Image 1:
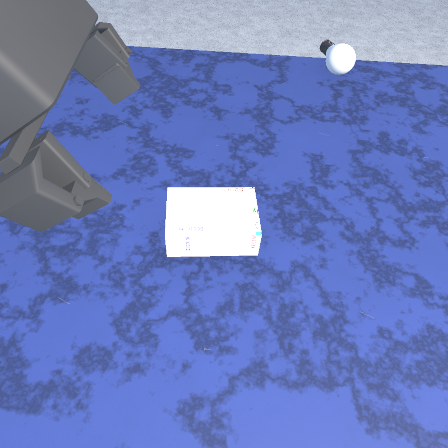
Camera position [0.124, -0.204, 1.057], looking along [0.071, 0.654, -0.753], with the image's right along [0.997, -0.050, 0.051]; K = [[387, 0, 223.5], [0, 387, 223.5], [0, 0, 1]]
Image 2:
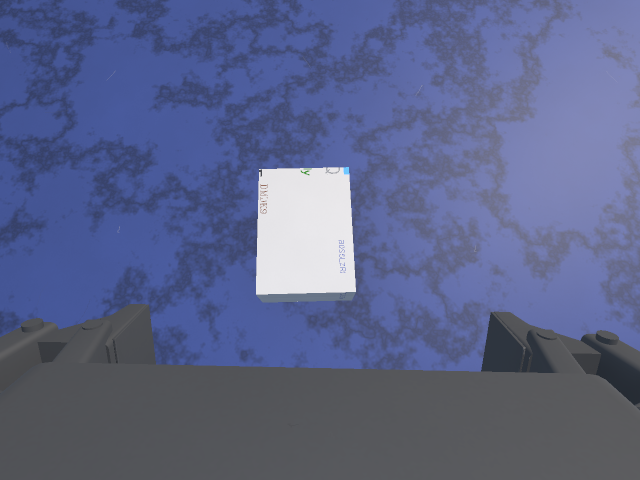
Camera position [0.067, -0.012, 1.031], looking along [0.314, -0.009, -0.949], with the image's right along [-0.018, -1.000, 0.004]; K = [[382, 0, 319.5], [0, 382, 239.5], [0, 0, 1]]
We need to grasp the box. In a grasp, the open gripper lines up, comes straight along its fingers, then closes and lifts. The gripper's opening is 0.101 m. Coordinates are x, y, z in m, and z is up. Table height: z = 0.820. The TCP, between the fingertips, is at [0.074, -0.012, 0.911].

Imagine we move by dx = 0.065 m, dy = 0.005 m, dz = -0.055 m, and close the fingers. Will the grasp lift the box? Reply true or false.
false

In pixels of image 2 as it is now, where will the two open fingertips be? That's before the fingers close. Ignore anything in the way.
[203, 210] and [408, 214]

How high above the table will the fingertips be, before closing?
0.036 m
